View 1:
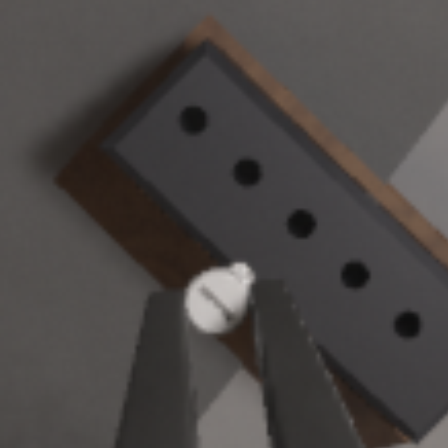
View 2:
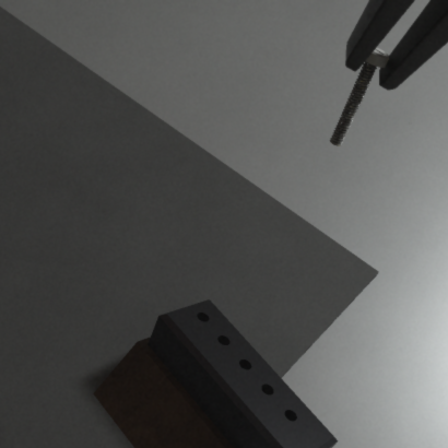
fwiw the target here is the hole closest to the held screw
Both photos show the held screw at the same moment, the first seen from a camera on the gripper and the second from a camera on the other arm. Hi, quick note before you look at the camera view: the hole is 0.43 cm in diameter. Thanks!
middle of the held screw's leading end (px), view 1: (237,276)
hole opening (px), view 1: (247,172)
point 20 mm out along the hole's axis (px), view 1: (244,187)
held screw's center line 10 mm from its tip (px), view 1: (227,289)
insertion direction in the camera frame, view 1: [-0.03, 0.06, 1.00]
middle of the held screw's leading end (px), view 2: (335,143)
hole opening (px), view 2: (223,340)
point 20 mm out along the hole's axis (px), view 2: (247,295)
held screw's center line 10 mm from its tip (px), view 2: (356,97)
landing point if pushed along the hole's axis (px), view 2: (224,347)
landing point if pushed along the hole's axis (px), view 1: (250,194)
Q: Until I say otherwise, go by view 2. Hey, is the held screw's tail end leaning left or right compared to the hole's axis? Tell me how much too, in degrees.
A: 5° left
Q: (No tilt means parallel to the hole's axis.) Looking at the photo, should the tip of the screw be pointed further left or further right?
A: It should be pointed further left.
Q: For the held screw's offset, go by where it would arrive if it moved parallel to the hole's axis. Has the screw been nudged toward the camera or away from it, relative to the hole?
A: Toward it
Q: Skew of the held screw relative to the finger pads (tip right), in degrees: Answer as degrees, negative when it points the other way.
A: +7
